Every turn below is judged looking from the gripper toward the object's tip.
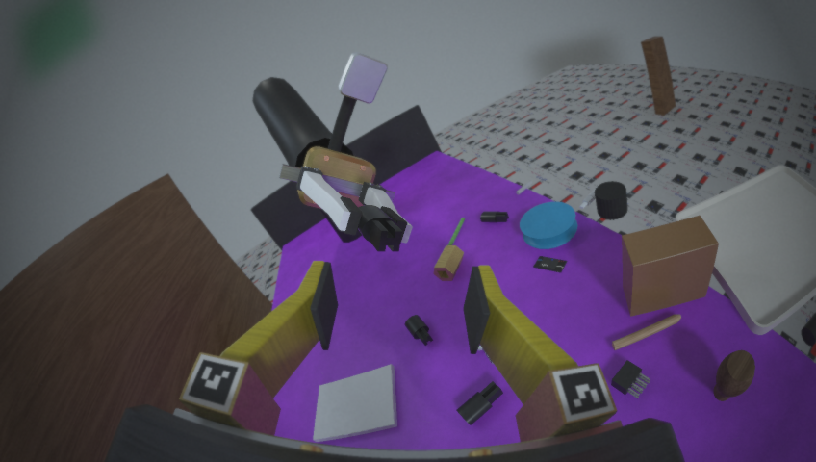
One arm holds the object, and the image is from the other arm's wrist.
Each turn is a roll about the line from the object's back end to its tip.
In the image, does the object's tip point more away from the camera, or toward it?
toward

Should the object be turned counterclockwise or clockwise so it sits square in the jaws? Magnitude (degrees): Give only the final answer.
10.2° counterclockwise

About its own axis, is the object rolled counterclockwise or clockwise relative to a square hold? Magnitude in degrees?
10.2° clockwise
